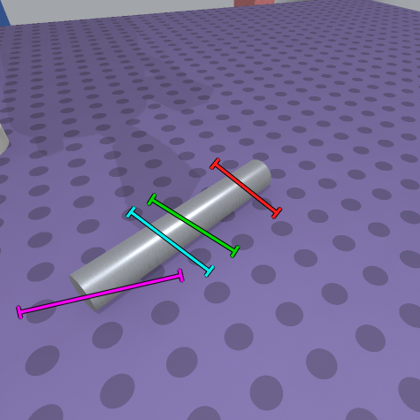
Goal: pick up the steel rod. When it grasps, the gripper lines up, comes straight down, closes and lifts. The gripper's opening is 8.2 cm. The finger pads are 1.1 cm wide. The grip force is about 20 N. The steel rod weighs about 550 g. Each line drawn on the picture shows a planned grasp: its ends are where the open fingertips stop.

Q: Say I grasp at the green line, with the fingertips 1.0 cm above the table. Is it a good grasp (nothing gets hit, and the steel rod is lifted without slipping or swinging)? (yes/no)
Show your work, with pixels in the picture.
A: Open fingertips: (151, 199) and (234, 251)
Way in: clear.
The fingers overlap it by 1.4 cm from their tips.
Width at the pads: 2.4 cm
Once gripped, the pads press on it head-on.
Weight: about 550 g
Center of mass: (188, 221), 0.1 cm horizontally from the middle of where it's gripped
The pads can hold that.
Answer: yes
